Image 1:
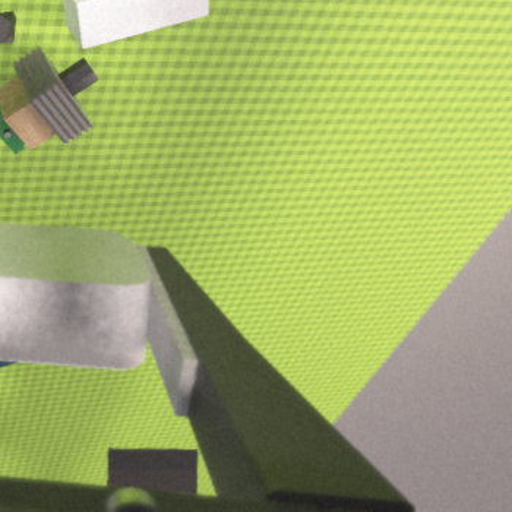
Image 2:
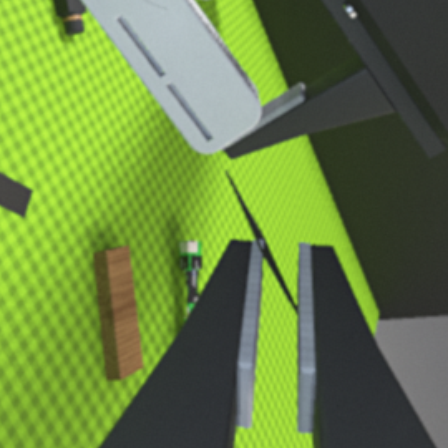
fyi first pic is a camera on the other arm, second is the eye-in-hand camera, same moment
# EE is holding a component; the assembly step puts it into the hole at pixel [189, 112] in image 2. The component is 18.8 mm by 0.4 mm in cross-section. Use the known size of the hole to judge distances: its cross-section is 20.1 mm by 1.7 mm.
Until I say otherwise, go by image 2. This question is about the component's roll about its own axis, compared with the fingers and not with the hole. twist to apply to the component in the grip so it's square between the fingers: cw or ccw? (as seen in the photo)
cw
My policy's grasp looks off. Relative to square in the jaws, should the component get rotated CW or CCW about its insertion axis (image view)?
CW
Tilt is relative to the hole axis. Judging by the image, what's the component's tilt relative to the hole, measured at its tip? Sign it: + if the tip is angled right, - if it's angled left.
-7°
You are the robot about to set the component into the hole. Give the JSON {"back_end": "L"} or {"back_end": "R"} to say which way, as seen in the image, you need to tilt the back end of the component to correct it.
{"back_end": "L"}
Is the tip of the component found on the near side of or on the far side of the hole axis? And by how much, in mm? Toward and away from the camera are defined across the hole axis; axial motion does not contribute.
far side, 14.0 mm
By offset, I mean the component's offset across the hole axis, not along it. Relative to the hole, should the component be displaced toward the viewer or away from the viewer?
Toward the viewer
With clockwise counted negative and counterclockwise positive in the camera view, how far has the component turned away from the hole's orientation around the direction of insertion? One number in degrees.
-7°
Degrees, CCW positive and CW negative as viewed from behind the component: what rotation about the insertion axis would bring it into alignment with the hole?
7°
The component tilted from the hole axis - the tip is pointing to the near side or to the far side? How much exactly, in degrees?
far side, 5°
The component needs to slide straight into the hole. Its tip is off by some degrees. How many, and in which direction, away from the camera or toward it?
5 degrees, away from the camera.
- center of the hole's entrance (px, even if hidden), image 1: [58, 310]
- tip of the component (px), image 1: [153, 449]
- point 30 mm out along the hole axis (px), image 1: [51, 441]
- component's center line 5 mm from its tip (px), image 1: [152, 474]
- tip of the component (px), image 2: [243, 202]
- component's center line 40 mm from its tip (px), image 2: [280, 282]
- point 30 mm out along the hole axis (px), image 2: [182, 151]
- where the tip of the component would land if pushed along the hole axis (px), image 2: [240, 160]
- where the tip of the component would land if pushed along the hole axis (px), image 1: [162, 327]
